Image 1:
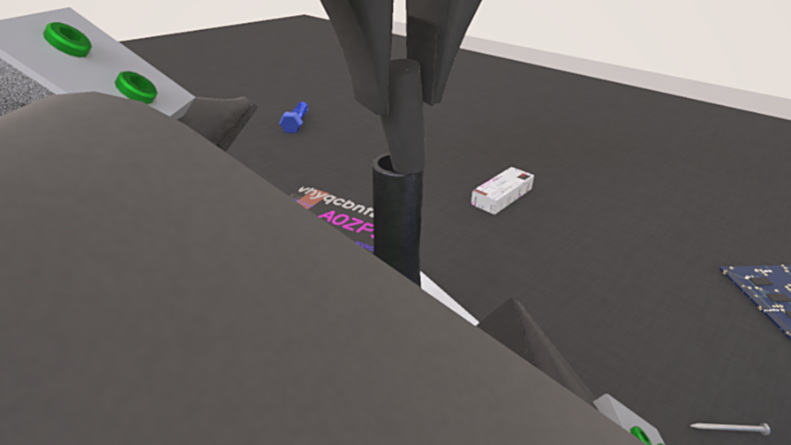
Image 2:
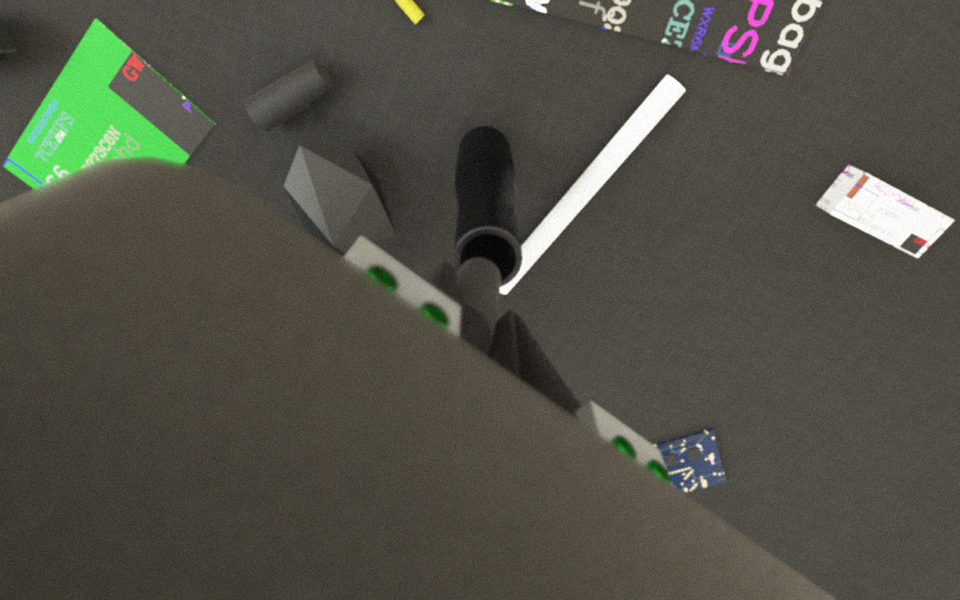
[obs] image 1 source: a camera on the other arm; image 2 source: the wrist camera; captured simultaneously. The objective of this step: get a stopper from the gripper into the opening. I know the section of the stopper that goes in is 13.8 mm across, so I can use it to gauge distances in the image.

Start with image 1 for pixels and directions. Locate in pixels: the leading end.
(409, 164)

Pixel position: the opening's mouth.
(398, 162)

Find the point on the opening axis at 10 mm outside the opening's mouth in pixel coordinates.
(399, 135)

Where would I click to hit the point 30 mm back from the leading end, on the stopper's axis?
(396, 79)

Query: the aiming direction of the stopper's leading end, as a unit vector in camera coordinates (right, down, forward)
[0.15, 0.77, 0.62]

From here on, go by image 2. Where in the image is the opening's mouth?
(488, 259)

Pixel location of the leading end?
(479, 278)

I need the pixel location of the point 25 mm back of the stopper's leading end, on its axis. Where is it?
(463, 318)

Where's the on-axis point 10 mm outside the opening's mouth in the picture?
(488, 277)

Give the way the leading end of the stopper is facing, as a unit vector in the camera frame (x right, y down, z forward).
[0.14, -0.39, 0.91]

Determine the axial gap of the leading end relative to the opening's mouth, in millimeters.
1 mm

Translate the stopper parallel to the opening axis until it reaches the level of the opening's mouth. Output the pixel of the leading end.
(479, 276)

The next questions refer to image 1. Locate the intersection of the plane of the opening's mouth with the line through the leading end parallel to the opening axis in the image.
(409, 167)

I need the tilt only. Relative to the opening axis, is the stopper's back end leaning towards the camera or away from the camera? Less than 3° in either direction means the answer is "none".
Towards

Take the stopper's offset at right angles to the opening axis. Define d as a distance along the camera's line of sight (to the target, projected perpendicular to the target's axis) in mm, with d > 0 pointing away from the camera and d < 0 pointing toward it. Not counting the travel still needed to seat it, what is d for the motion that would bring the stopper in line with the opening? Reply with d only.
4

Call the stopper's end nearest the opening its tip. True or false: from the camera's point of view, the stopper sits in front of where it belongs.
True

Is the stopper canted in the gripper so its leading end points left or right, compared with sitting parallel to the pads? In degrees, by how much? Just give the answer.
Right, 11°

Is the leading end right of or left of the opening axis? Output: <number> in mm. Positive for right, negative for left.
4

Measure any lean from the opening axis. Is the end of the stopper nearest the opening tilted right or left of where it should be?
right

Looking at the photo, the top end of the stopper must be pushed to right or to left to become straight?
right
